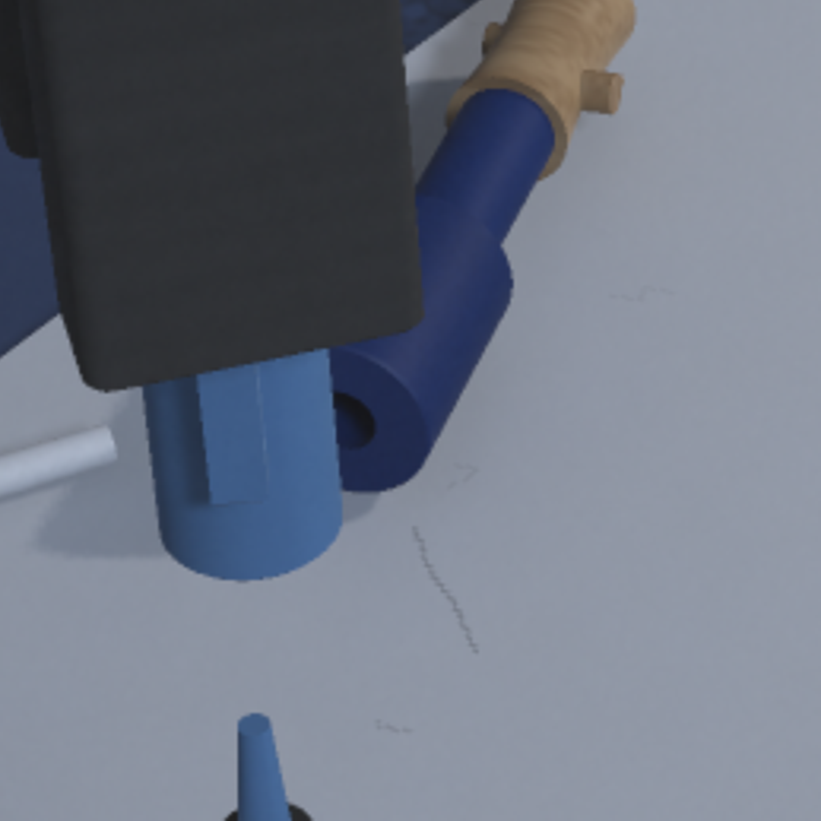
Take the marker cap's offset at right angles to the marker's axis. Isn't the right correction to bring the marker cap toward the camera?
No
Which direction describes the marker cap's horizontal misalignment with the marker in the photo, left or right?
Right
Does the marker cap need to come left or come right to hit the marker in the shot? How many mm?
Left, 1.1 mm
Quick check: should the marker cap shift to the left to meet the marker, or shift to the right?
It should shift to the left.
